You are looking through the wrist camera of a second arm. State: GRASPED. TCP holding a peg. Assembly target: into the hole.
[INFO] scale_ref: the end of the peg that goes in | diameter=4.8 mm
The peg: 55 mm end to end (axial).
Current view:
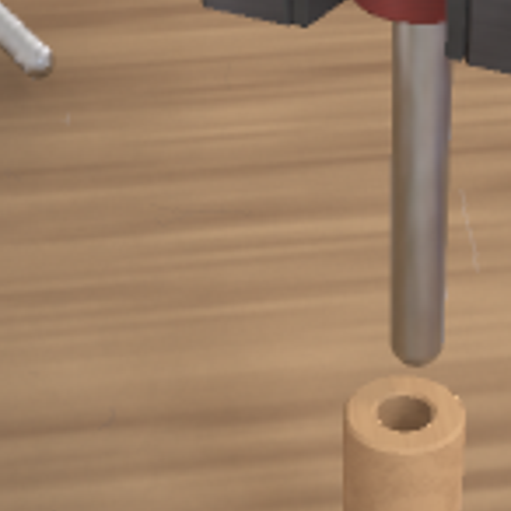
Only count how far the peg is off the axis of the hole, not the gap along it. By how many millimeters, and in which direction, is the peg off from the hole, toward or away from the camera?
2.3 mm away from the camera
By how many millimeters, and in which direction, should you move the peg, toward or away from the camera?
2.3 mm toward the camera
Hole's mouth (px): [404, 410]
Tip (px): [416, 361]
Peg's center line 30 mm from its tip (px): [422, 49]
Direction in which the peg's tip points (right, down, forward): [0.02, 0.85, 0.53]
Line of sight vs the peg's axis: 54 degrees
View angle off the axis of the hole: 51 degrees
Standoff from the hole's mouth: 3.8 mm
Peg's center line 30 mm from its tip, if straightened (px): [425, 53]
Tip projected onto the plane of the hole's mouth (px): [415, 395]
